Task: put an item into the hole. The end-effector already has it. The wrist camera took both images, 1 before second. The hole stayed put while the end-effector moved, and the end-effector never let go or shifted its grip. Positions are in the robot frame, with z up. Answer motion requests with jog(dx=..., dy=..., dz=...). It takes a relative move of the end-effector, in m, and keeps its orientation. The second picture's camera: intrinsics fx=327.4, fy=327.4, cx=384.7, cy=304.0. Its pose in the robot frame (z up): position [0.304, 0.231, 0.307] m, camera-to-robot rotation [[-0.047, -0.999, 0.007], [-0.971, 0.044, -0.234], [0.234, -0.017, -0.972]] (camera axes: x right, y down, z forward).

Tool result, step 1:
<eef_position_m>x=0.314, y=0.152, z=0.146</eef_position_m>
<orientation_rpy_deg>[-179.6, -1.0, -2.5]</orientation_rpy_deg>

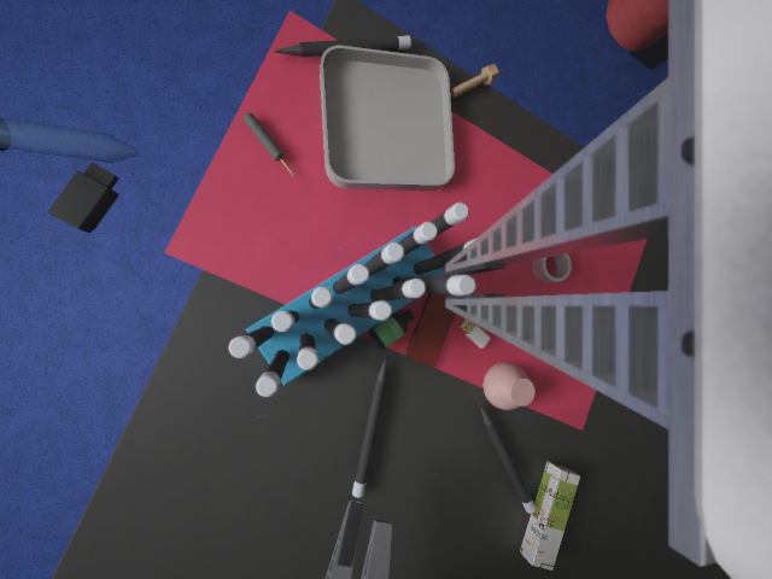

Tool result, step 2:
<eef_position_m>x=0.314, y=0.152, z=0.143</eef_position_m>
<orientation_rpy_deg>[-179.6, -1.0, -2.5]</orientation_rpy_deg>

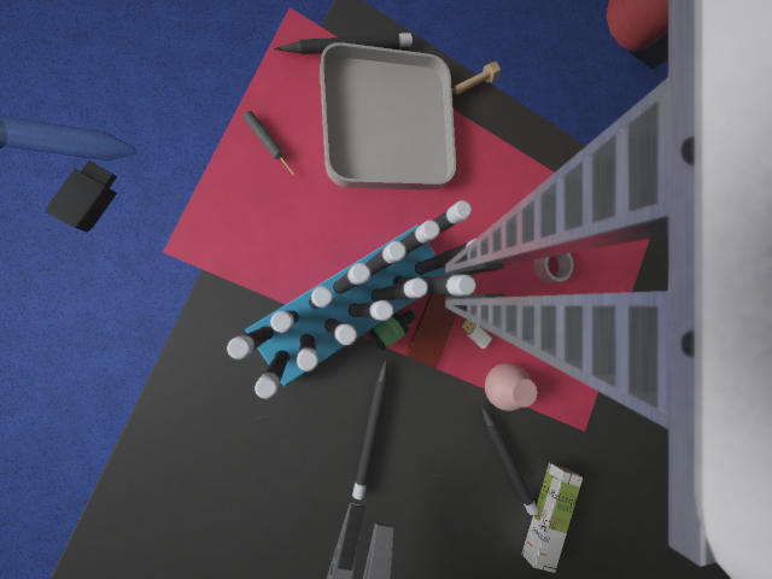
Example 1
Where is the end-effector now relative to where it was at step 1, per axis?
x=0.000, y=0.000, z=-0.003
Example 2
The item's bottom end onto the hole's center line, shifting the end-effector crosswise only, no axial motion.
jog(dx=0.002, dy=-0.004, dz=0.000)
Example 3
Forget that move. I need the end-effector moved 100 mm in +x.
jog(dx=0.100, dy=0.000, dz=0.000)
